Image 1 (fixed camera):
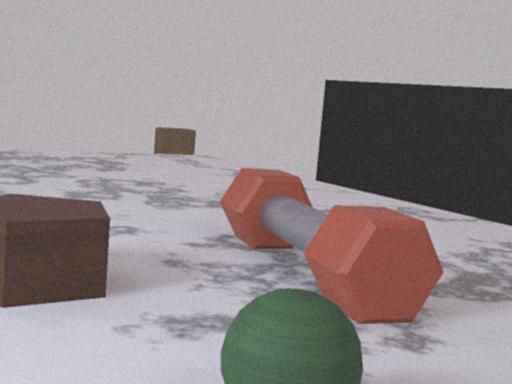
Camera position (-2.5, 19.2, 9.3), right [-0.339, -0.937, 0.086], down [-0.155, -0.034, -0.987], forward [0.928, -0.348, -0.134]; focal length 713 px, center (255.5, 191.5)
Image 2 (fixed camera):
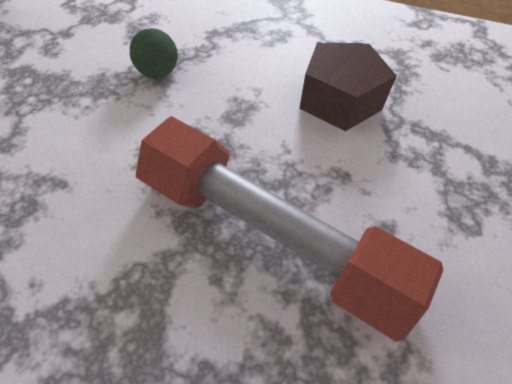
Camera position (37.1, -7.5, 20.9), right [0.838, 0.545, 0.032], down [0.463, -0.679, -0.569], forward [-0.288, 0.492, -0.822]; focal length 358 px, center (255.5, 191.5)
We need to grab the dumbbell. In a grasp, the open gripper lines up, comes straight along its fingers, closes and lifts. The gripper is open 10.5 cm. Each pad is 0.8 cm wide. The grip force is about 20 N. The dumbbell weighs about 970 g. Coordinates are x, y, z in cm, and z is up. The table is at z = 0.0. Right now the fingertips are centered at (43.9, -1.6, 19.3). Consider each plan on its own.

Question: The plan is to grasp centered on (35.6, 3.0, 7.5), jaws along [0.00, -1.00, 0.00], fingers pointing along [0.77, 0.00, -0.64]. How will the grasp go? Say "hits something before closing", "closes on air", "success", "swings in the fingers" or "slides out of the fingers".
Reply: closes on air

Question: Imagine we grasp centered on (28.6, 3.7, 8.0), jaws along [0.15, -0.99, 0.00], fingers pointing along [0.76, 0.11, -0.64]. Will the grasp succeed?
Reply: No.
